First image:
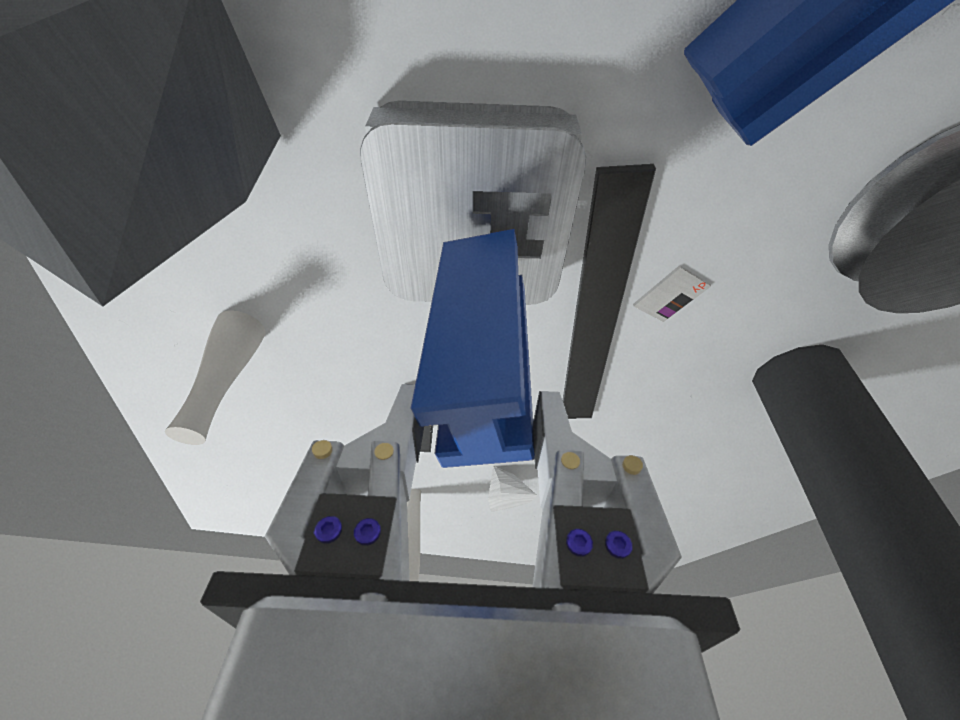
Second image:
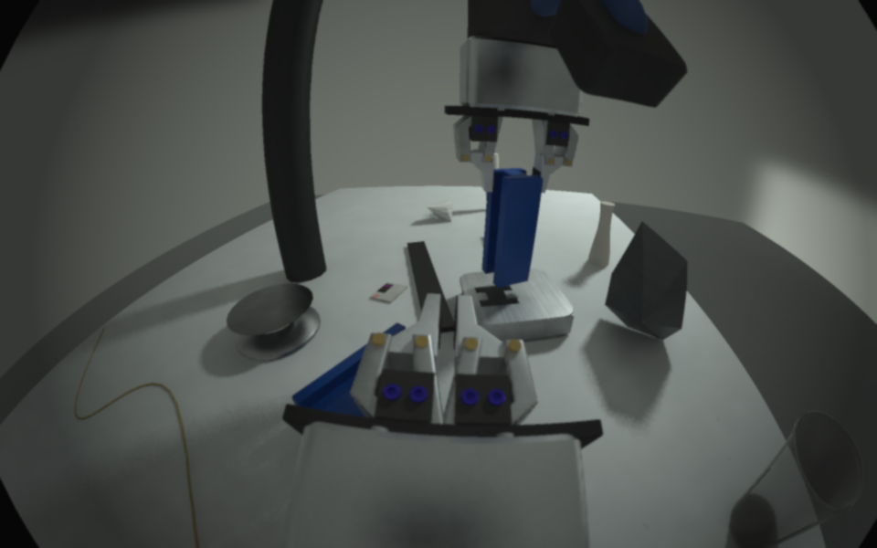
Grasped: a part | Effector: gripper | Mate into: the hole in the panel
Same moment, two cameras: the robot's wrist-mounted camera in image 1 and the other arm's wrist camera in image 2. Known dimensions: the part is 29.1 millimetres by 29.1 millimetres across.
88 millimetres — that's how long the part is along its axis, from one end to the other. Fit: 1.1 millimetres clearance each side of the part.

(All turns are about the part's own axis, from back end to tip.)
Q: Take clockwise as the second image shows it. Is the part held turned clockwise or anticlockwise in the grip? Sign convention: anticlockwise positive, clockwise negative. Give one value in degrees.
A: +14

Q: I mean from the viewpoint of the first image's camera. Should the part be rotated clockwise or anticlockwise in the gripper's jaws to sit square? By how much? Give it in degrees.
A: 14° clockwise
